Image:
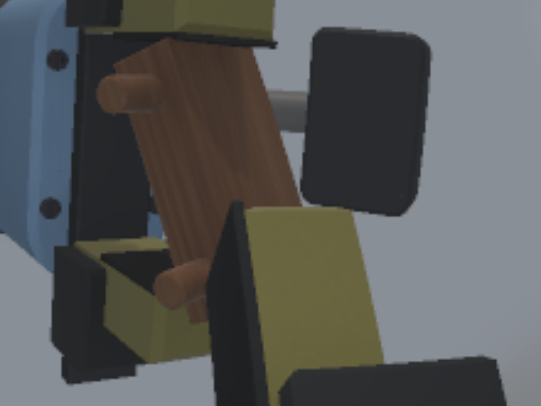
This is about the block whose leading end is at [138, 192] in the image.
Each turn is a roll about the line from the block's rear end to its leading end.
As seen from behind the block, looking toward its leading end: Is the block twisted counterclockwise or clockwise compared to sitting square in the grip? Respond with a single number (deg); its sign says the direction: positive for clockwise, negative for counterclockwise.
25

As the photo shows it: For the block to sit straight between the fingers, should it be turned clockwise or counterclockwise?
Clockwise
